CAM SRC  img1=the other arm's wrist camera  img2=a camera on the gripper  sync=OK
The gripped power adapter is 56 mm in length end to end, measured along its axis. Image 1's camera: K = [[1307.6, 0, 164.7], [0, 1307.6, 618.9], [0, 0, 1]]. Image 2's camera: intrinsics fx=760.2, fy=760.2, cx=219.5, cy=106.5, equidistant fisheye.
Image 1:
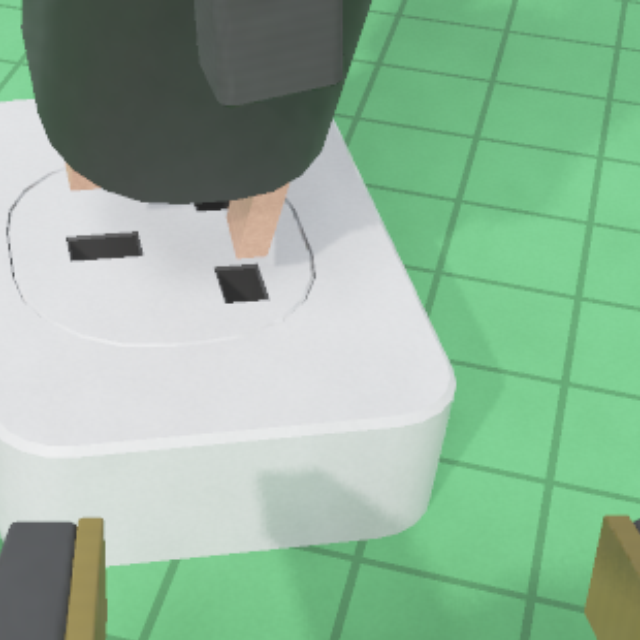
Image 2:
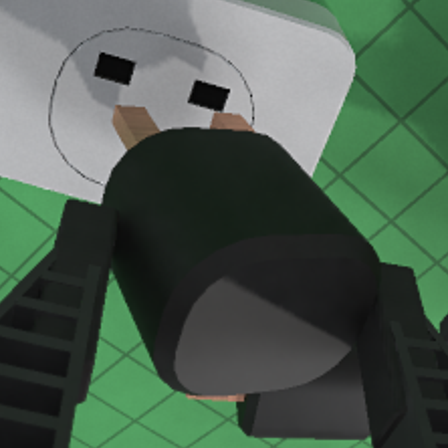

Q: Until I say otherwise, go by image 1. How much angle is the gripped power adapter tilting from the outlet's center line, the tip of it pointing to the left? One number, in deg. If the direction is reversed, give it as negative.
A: 6

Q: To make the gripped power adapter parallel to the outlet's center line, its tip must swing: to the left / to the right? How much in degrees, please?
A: Right, 6°

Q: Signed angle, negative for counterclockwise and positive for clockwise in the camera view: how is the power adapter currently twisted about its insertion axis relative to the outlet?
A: -3°

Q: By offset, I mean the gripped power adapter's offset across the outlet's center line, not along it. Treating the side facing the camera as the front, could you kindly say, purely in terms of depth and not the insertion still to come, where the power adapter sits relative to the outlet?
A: In front of it

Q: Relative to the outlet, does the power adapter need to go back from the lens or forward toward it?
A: Back from the lens, 5.0 mm.

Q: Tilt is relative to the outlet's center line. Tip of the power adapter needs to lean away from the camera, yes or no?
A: No

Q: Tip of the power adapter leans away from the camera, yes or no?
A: Yes

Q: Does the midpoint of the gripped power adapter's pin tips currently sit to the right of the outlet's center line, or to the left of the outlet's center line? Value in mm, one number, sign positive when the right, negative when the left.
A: -0.4

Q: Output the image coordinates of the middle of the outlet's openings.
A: [158, 242]

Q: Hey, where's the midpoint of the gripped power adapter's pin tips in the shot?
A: [156, 174]

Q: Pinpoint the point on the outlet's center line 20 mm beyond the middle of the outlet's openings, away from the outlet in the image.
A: [160, 104]

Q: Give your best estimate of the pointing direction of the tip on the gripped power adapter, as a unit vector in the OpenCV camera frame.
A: [-0.12, 0.36, 0.93]

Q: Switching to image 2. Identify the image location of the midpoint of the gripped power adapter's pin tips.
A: [166, 156]

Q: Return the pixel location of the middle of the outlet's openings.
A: [150, 119]

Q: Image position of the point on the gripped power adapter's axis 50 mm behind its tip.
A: [263, 306]

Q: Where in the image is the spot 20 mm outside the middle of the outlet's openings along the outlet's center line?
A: [144, 161]

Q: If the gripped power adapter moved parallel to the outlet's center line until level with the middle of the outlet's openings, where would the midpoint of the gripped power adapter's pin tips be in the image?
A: [169, 129]

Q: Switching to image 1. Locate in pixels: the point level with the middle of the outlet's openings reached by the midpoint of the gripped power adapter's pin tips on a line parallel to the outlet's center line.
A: [155, 262]

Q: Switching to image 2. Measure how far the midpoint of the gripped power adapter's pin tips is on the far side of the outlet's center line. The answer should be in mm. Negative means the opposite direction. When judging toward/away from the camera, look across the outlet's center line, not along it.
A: 2.1
